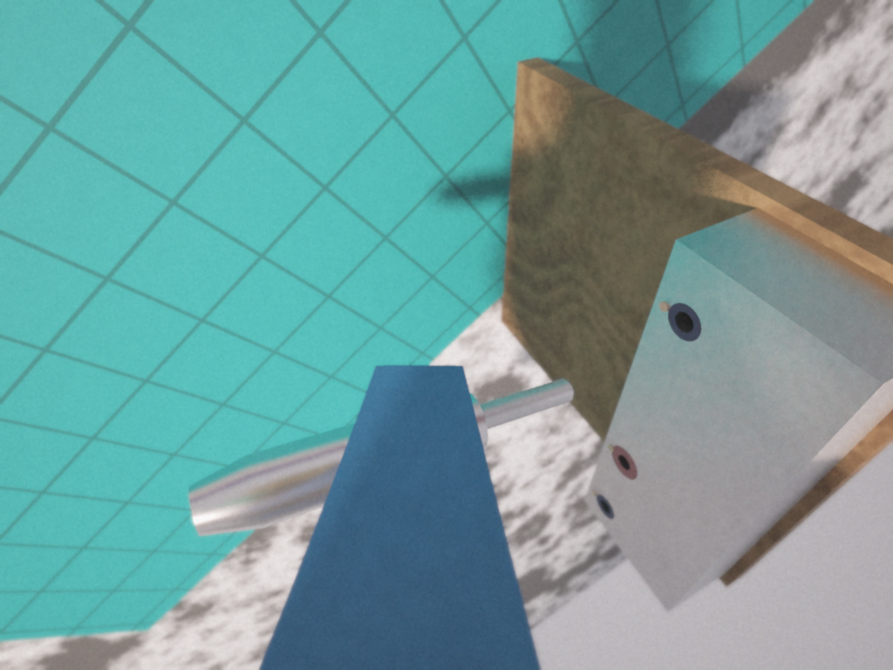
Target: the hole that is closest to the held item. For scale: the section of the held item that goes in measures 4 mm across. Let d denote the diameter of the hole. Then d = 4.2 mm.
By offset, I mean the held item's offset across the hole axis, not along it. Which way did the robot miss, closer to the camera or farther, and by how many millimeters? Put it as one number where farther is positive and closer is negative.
-1.2 mm
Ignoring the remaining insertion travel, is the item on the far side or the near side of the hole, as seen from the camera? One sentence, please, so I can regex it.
It is on the near side.
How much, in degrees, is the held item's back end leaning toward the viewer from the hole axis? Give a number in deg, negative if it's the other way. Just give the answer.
7
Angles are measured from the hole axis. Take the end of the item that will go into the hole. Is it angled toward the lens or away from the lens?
Away from the lens
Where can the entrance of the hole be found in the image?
(684, 322)
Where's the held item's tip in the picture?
(568, 389)
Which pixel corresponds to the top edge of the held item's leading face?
(565, 381)
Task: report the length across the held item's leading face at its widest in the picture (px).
17 px
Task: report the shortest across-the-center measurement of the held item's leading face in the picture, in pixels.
9 px
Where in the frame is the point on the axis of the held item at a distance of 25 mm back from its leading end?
(430, 434)
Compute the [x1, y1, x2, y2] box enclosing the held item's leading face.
[562, 381, 573, 397]
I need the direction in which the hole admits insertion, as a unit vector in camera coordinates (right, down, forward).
[0.89, -0.35, 0.30]
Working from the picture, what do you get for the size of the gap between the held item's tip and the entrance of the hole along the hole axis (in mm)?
28.0 mm
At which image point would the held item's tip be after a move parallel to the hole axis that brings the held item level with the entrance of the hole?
(694, 330)
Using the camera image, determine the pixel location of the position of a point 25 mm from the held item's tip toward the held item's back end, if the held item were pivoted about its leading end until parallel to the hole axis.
(432, 452)
